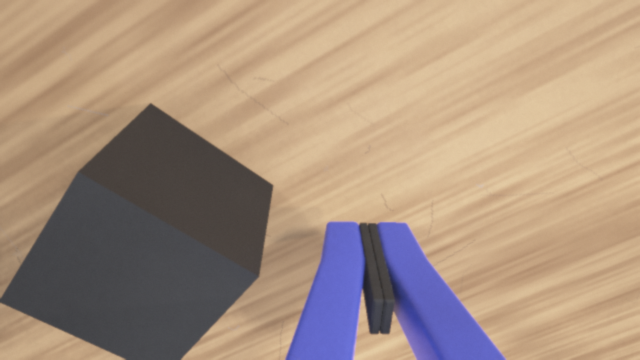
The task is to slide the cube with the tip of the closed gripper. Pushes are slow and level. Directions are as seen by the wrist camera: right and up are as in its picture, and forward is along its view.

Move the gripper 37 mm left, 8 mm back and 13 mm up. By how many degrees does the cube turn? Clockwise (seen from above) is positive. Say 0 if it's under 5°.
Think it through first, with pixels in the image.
The push goes from [366, 237] to [231, 194].
In the image, it goes mostly left.
The center of mass is at [157, 234]. Projected to the push's height, it's at [163, 222].
The push's line passes above the center of mass.
Pushing left, above the center of mass, turns it counterclockwise.
Answer: -31
